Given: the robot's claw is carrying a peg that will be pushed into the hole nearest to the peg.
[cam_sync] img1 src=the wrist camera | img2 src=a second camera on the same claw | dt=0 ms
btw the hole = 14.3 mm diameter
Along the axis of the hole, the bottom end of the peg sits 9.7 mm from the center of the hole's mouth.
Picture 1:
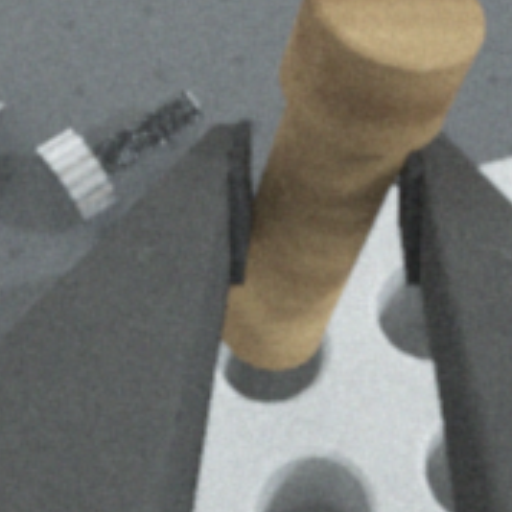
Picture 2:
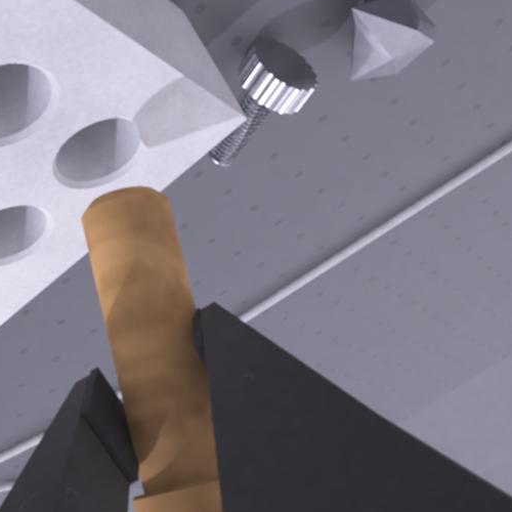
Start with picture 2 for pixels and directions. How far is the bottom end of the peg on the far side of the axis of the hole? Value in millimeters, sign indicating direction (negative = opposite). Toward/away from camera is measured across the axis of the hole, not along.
-1.1
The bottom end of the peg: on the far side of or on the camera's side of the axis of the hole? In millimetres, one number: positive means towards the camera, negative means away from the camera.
1.1
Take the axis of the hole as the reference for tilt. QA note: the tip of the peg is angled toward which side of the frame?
Right
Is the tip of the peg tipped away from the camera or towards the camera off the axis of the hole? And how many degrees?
15° towards
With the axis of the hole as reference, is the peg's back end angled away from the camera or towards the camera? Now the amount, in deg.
15° away
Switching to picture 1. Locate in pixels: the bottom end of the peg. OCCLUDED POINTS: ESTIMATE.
[265, 329]
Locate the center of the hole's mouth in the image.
[270, 348]
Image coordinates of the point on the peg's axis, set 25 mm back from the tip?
[316, 204]
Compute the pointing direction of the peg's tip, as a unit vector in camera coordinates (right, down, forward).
[-0.25, 0.68, 0.69]
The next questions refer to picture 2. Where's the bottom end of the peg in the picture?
[122, 198]
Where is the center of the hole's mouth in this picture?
[101, 154]
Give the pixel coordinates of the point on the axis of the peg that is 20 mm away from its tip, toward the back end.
[153, 326]
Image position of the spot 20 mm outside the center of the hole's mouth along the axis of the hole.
[151, 256]
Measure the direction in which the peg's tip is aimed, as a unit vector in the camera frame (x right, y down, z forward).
[-0.23, -0.96, 0.18]
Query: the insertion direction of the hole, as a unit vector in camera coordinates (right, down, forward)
[-0.40, -0.81, 0.43]
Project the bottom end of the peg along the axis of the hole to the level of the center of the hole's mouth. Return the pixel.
[98, 151]
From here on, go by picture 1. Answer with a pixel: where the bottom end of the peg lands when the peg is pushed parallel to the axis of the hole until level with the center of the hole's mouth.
[268, 356]
